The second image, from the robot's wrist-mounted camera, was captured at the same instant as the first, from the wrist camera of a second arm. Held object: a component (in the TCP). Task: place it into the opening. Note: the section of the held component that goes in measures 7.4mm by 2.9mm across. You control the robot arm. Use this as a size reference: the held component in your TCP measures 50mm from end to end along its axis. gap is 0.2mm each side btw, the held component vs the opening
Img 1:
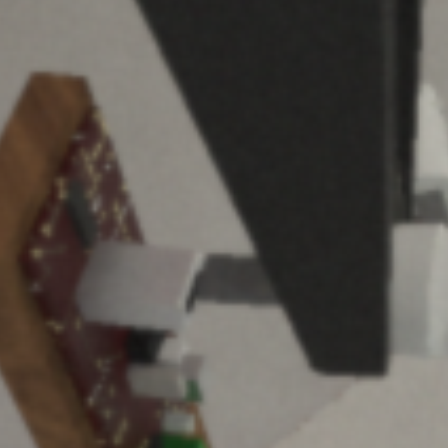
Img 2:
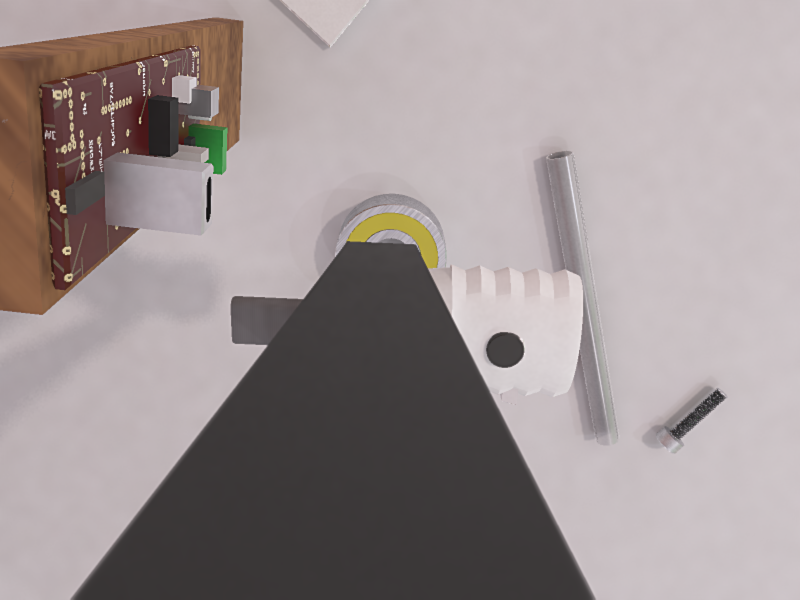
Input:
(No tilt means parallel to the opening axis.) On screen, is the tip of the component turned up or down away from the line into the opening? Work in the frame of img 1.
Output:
down

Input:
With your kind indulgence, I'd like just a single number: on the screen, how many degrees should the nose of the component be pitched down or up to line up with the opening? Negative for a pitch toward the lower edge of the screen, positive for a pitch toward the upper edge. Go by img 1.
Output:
+3°

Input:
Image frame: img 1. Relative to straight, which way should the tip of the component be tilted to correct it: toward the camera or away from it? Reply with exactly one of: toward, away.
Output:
away

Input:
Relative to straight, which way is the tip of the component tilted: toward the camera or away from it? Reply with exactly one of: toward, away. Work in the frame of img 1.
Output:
toward

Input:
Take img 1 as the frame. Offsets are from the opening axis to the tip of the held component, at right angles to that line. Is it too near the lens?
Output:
Yes

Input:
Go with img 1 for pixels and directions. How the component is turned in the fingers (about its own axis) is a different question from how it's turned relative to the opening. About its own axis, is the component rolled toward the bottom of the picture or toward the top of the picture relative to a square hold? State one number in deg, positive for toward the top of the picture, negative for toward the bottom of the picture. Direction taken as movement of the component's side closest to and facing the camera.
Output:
0
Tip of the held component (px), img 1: (203, 277)
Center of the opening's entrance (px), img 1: (194, 291)
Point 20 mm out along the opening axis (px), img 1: (324, 307)
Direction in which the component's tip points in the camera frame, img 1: [-1.00, -0.06, 0.07]
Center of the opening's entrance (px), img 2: (208, 199)
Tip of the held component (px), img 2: (233, 319)
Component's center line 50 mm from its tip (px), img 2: (570, 335)
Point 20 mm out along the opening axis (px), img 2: (328, 213)
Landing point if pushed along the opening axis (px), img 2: (173, 313)
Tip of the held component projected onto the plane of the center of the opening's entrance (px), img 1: (140, 270)

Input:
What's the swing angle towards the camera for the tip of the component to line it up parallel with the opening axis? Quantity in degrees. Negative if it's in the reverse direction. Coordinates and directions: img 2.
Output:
1

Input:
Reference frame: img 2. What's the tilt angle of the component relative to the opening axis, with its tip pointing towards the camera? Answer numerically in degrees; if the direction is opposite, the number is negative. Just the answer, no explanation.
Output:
-1
